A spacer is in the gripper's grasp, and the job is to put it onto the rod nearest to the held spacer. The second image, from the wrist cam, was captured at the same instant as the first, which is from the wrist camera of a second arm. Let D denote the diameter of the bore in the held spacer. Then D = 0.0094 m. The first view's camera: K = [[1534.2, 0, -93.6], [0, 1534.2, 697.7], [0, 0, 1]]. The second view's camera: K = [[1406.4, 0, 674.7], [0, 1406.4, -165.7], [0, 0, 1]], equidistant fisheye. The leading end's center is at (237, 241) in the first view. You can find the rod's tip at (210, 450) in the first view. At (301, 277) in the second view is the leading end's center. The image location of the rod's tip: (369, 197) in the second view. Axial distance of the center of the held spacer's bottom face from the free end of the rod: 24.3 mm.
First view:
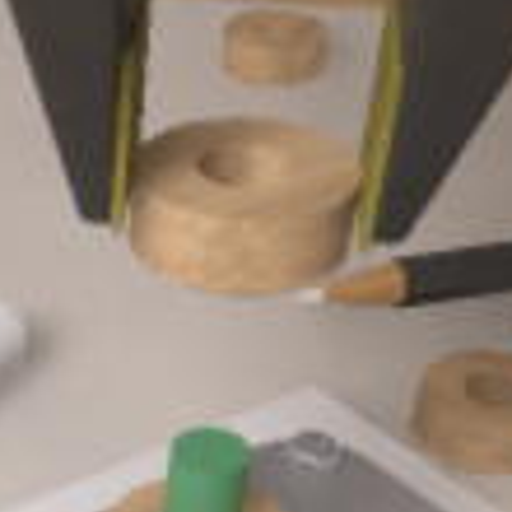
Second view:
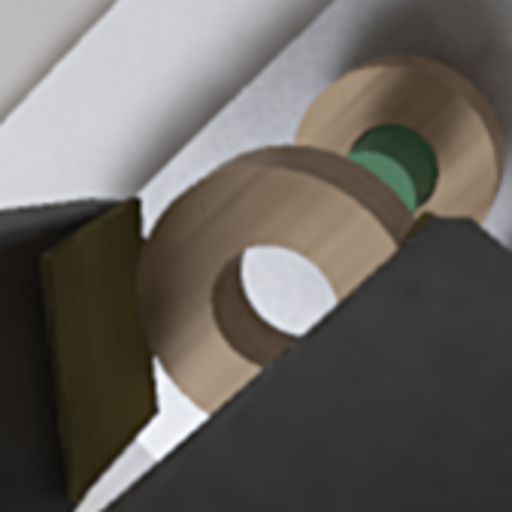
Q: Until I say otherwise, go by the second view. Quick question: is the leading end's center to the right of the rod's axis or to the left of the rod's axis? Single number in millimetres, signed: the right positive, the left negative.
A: 0.0
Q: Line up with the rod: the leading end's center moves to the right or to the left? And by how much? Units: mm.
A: 0.0 mm
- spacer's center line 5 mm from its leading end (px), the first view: (243, 192)
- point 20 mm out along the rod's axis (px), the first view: (232, 281)
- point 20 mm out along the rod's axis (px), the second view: (315, 260)
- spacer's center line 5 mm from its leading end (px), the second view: (283, 298)
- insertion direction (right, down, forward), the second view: [0.00, 0.00, 1.00]
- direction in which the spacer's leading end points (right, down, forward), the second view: [0.00, 0.00, 1.00]
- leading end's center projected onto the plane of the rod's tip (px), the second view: (368, 197)
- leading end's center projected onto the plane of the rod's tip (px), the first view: (210, 450)
